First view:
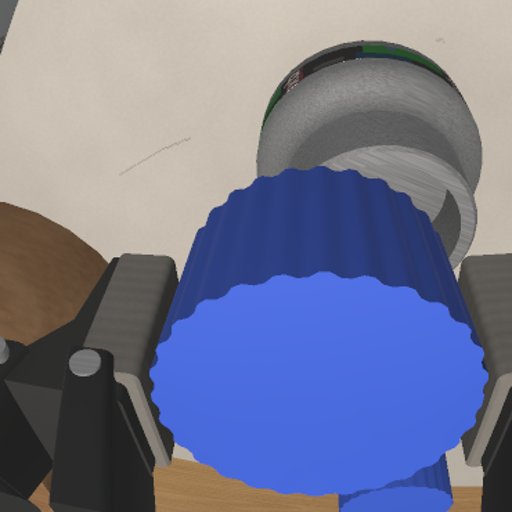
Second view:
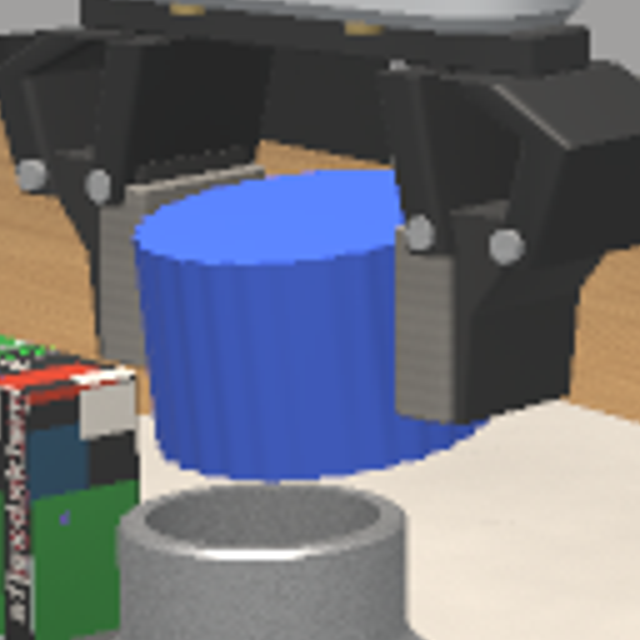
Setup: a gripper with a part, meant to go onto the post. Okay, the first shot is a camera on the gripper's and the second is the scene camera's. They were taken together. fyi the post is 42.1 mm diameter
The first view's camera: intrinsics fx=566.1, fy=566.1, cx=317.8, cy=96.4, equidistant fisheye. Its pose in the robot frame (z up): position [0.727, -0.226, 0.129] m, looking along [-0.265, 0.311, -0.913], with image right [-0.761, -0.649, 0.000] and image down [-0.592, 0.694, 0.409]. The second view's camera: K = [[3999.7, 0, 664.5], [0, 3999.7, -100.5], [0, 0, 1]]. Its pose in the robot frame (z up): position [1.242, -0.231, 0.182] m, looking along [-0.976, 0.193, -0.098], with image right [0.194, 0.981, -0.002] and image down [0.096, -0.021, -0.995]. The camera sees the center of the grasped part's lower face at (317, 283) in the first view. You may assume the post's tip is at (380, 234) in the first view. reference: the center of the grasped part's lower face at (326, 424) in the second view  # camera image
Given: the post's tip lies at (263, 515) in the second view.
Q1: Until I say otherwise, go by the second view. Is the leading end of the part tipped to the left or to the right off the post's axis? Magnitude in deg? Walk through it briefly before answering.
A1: Leading end at (326, 424)
30 mm back along its center line: (304, 223)
If it were straight, that would be at (324, 217)
The difference has a component of 19.6 px to the left
At about 7.04 px/mm, that's 19.6 / 7.04 = 2.8 mm
Its rear end leans asin(2.8 / 30) = 5° that way, so its leading end points to the right
Answer: right, 5°

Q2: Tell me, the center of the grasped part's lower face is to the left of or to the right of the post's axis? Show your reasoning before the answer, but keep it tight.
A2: Leading end at (326, 424), post at (263, 515)
Gap along the axis ≈ 15.6 mm
Pushed straight on, it lands at (327, 530)
Its miss has a component of 63.9 px to the right
Scale that way ≈ 6.93 px/mm
Offset = 63.9 / 6.93 = 9.2 mm
Answer: right

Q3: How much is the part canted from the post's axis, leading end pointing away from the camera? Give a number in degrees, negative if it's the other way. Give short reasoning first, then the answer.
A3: If it were straight, the part would be seen about 77° from end-on
It's seen about 72° from end-on
Its rear end leans 77 - 72 = 5° nearer to the camera, so its leading end points further from the camera
Answer: 5

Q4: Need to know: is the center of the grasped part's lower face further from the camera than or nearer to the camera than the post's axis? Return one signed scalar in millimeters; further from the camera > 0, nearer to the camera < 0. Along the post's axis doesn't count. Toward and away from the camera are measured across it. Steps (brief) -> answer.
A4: The second view: leading end at (326, 424), post at (263, 515)
The first view: leading end at (317, 283), post at (380, 234)
Let g be the gap along the axis, d the offset away from the second view's camera, and s the offset to the right in the second view
s ≈ 9.2 mm
In the second view it looks 12.7 mm out along the axis: 0.97 g + 0.25 d = 12.7
In the first view it looks -12.9 mm across the axis (right is positive): 0.56 d - 0.83 s = -12.9
Solving: g = 15.5 mm, d = -9.4 mm
Answer: -9.4

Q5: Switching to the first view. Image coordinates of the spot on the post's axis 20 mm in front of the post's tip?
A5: (390, 300)

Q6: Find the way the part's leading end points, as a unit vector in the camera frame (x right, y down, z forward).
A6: [-0.01, -0.29, 0.96]

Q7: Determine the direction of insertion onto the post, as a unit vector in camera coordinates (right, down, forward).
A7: [0.00, -0.41, 0.91]

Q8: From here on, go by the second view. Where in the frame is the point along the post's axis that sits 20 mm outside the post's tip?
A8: (261, 380)

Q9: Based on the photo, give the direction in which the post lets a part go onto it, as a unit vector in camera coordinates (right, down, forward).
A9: [0.00, 1.00, 0.10]

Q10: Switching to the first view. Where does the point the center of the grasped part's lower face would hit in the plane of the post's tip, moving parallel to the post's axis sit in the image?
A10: (317, 233)
